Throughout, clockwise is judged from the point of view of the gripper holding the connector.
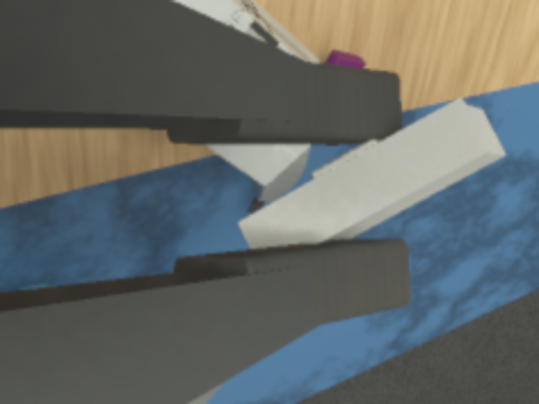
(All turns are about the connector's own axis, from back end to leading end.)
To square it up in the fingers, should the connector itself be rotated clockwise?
Yes
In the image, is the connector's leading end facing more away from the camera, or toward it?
Away
